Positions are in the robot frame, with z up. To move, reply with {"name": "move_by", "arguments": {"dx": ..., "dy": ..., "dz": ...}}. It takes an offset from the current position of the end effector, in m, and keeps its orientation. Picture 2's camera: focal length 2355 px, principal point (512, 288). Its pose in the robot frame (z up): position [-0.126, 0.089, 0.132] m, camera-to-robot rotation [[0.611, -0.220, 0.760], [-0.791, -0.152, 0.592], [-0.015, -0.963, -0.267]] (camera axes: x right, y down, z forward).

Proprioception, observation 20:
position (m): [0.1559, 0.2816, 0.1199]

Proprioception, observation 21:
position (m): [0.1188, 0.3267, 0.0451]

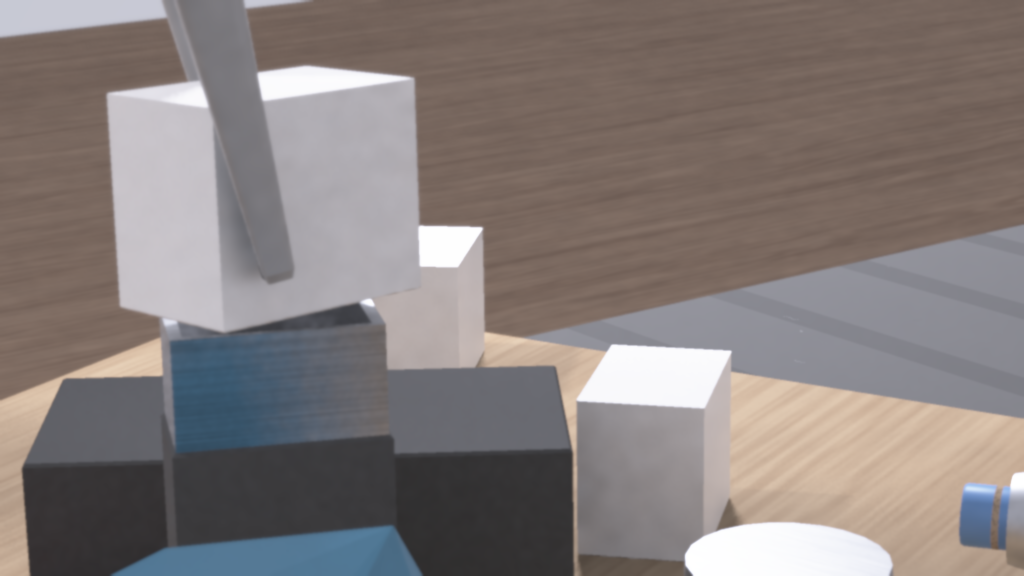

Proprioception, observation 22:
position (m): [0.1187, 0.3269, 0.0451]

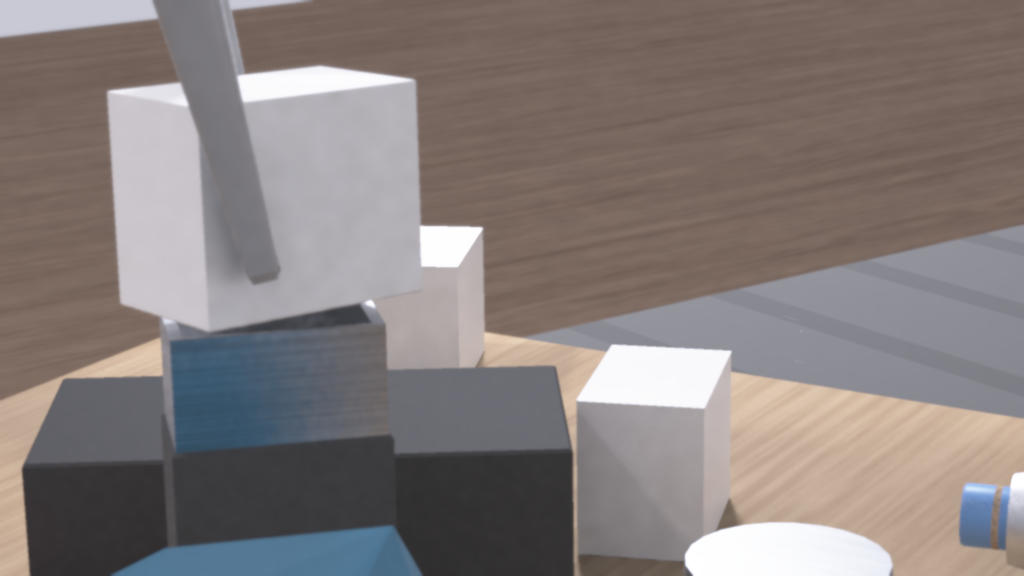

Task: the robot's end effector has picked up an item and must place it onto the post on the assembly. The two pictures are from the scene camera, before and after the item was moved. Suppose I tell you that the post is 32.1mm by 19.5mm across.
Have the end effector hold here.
{"name": "move_by", "arguments": {"dx": 0.0000, "dy": 0.0000, "dz": 0.0000}}
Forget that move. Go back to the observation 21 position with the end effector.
{"name": "move_by", "arguments": {"dx": 0.0001, "dy": -0.0002, "dz": 0.0000}}
